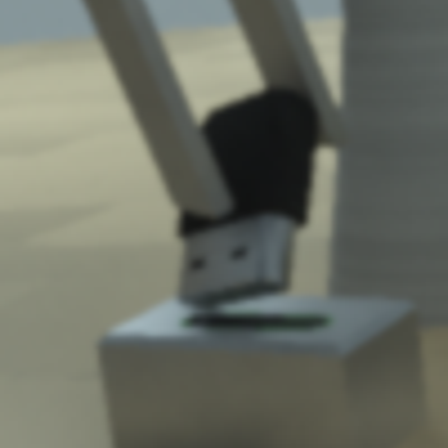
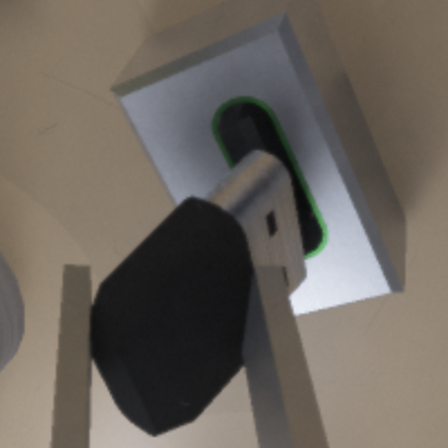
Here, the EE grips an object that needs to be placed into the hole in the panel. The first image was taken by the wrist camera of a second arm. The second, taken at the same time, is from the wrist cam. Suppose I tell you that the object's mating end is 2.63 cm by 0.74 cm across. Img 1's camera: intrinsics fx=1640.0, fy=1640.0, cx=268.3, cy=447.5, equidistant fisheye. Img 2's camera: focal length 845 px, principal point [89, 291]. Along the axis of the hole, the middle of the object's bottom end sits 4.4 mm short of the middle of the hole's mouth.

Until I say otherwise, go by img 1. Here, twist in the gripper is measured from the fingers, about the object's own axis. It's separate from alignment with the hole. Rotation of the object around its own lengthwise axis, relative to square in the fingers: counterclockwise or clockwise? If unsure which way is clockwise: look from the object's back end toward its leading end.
Counterclockwise

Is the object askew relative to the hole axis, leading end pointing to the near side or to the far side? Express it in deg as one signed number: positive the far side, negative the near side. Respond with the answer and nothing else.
-31

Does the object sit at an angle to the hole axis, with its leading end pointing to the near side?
Yes

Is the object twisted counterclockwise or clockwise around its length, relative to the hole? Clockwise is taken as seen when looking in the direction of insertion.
Clockwise

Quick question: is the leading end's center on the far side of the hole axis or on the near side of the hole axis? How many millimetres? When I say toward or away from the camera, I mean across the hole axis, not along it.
Far side, 1.9 mm

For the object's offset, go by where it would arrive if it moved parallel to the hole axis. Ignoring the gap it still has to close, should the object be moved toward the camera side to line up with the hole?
Yes

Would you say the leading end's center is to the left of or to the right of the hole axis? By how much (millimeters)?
Left, 3.4 mm

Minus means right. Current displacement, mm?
3.4 mm

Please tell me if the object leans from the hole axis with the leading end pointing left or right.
Left

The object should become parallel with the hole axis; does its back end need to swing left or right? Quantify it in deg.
Left, 14°

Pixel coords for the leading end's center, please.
[231, 295]

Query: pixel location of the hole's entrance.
[255, 321]

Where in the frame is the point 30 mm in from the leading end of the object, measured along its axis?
[253, 130]

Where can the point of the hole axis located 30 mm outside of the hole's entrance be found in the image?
[232, 145]

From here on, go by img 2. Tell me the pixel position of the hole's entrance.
[271, 182]

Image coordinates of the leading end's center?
[279, 219]

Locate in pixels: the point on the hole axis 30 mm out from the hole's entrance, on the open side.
[236, 304]

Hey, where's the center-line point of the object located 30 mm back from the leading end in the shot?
[143, 362]

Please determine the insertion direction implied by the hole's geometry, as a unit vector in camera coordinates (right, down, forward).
[0.30, -0.58, 0.75]

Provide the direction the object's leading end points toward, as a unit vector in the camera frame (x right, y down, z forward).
[0.68, -0.67, 0.31]

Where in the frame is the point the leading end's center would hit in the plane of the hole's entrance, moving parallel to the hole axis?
[283, 203]

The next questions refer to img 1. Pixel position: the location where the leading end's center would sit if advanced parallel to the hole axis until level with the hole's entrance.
[234, 320]

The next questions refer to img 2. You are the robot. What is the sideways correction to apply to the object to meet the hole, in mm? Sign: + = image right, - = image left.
-2.4 mm

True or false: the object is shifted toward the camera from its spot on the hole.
False

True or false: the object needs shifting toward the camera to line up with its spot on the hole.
True
